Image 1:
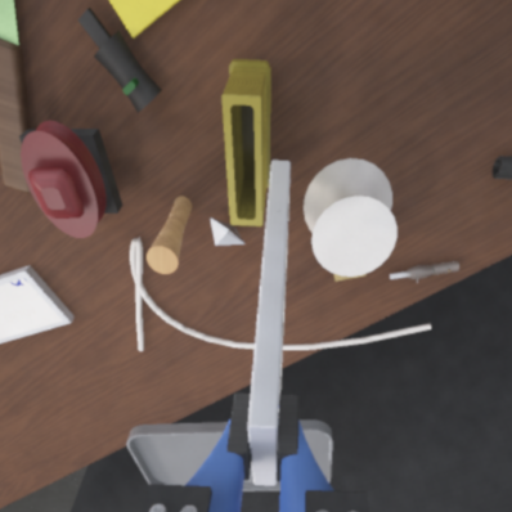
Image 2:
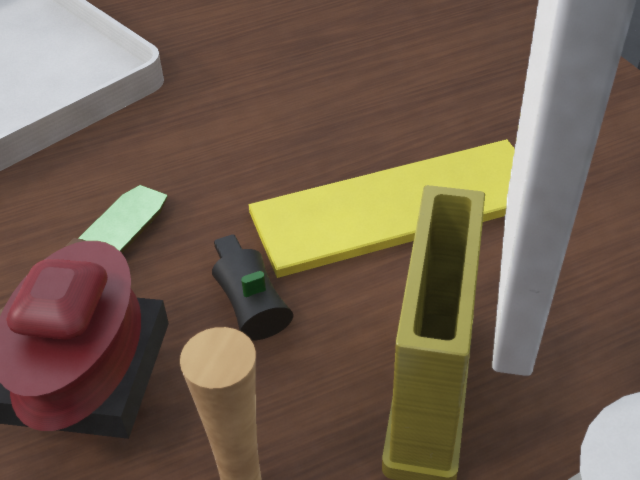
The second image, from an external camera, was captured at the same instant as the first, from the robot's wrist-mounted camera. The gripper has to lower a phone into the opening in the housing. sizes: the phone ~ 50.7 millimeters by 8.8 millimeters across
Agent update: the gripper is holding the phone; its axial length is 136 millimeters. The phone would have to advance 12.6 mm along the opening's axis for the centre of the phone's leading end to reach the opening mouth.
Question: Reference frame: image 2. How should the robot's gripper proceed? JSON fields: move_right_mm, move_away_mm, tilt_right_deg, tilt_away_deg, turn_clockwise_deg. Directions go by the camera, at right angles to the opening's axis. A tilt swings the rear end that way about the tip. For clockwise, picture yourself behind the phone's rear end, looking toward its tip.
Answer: {"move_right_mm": -18.9, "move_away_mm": 13.9, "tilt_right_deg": 1, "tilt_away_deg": 11, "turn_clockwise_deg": 0}
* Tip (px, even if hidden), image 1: (280, 210)
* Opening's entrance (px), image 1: (244, 167)
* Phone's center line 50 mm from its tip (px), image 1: (275, 281)
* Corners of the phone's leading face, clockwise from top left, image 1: (272, 160), (289, 161), (286, 250), (272, 249)
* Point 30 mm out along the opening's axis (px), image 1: (239, 193)
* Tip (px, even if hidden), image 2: (518, 278)
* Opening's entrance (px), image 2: (444, 261)
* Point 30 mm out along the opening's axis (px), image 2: (453, 175)
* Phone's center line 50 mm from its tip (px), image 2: (547, 141)
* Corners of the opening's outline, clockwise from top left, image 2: (434, 193), (472, 197), (455, 341), (411, 335)
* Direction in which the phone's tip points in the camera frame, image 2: [0.09, 0.56, 0.82]
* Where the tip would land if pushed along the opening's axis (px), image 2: (511, 312)
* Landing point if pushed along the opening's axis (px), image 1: (280, 199)
